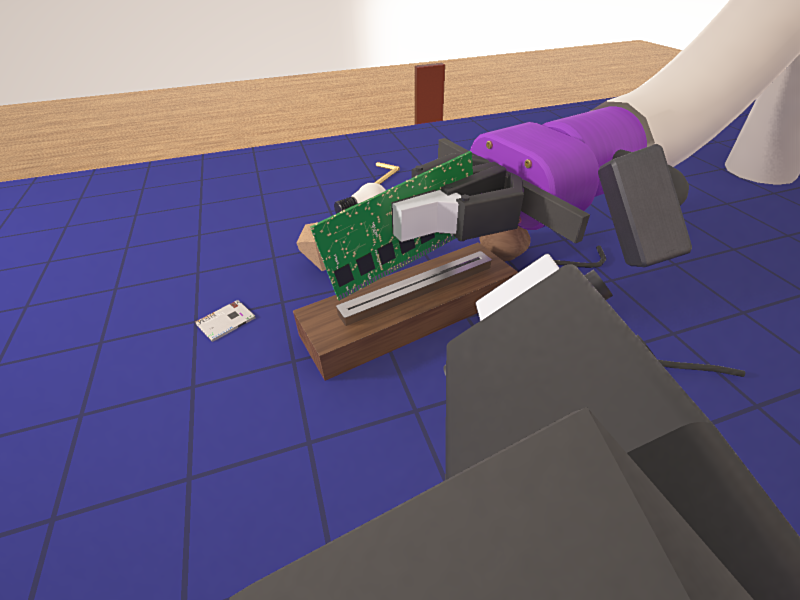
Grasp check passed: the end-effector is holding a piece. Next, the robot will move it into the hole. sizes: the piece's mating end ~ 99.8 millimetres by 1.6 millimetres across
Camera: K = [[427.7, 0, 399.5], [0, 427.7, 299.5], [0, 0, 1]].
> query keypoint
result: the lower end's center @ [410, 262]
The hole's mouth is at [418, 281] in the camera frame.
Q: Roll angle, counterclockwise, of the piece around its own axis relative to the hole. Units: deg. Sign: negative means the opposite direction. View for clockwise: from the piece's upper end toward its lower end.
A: 1
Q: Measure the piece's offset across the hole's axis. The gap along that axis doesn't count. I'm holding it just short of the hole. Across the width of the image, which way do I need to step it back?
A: To the right.
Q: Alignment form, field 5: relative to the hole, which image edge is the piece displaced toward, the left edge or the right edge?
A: Left edge
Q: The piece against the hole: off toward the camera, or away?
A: toward the camera
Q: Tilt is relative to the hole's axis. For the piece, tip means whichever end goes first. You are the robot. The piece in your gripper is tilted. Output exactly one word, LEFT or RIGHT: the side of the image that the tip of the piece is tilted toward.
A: RIGHT
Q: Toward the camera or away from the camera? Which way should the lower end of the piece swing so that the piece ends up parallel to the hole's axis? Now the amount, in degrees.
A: toward, 5 degrees
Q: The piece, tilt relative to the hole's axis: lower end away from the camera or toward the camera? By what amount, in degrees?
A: away, 5 degrees
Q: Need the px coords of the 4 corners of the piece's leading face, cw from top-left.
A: [341, 297], [470, 228], [472, 229], [342, 299]
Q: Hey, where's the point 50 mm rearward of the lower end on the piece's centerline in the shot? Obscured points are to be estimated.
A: [396, 191]
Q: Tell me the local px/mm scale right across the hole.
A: 1.6
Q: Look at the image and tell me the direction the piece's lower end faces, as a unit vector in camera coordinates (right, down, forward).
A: [0.17, 0.69, 0.70]
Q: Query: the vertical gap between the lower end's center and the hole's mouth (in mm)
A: 17 mm
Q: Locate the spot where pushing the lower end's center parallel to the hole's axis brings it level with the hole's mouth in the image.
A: [410, 284]
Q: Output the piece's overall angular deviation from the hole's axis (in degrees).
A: 10 degrees
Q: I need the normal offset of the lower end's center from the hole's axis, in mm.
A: 6 mm
